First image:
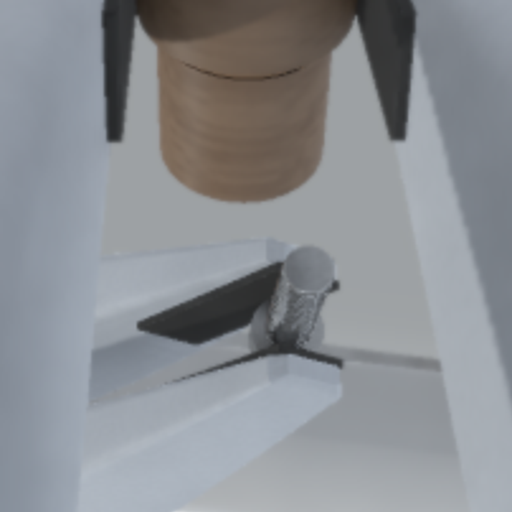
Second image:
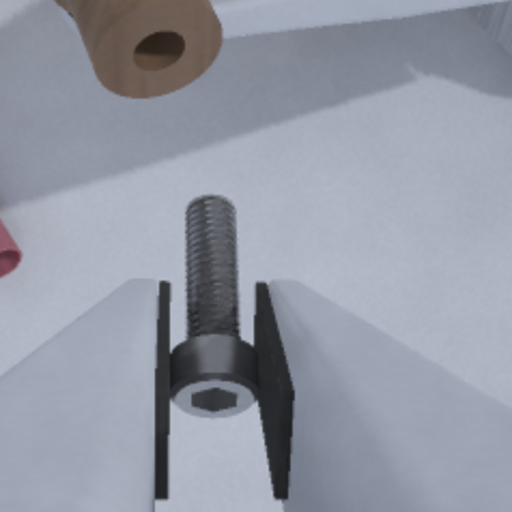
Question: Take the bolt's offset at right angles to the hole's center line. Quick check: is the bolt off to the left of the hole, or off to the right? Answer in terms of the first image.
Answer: It's off to the right.
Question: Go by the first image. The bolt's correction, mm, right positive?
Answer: -7 mm
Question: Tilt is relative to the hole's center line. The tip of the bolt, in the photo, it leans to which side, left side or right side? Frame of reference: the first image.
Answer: right
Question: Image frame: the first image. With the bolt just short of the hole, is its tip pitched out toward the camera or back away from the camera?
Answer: Out toward the camera
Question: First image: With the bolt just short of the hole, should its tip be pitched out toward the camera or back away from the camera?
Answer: Back away from the camera
